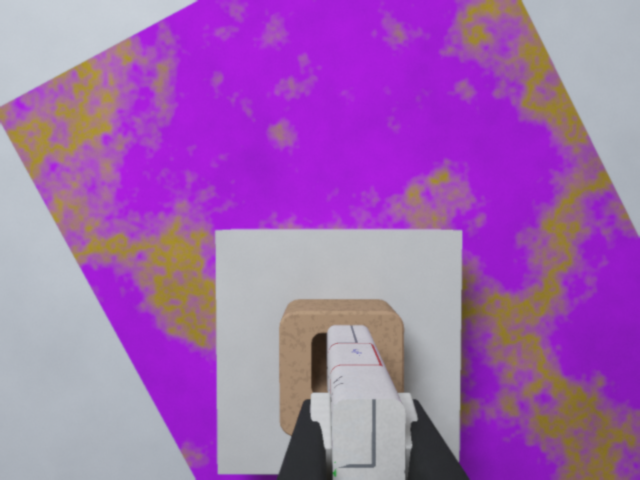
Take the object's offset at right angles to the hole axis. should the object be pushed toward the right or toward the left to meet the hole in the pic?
toward the left
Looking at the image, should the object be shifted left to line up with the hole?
Yes
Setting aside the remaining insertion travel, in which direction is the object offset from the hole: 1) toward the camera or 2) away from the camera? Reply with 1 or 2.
1
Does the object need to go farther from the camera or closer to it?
Farther from the camera, by 10.3 mm.
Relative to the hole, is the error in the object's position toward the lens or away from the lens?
Toward the lens
